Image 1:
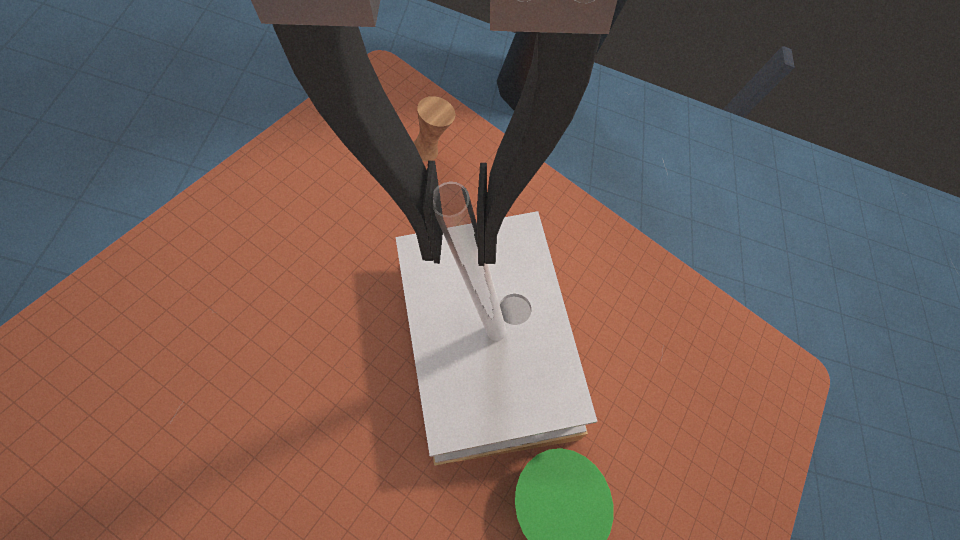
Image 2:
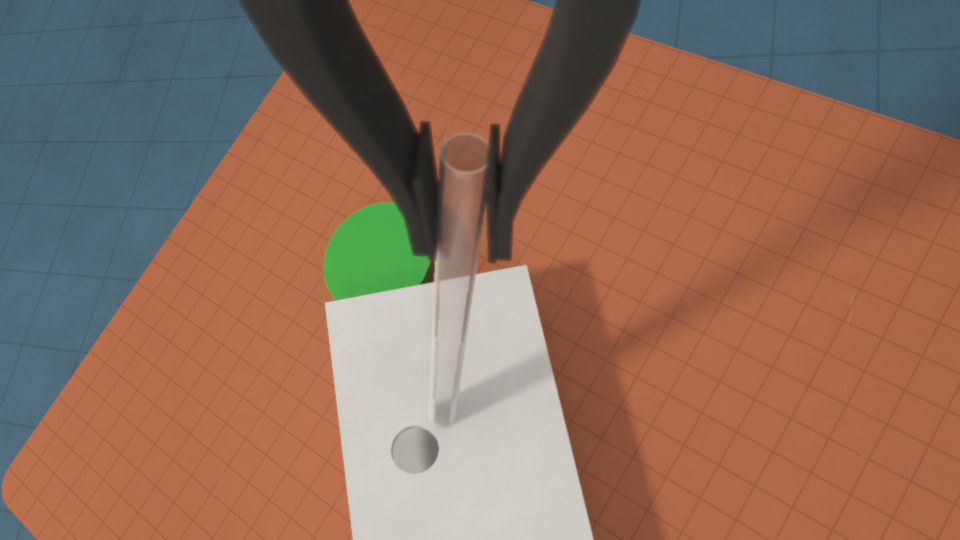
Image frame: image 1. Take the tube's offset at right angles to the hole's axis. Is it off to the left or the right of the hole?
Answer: left
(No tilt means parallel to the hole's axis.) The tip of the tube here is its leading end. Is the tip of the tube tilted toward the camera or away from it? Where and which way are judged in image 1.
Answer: away
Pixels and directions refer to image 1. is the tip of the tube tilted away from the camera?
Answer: yes
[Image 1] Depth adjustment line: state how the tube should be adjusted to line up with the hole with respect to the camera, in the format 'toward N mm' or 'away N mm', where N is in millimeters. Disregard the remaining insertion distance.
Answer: away 12.9 mm
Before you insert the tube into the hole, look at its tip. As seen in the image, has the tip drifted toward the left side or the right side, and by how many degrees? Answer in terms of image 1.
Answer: The right side, 5 degrees
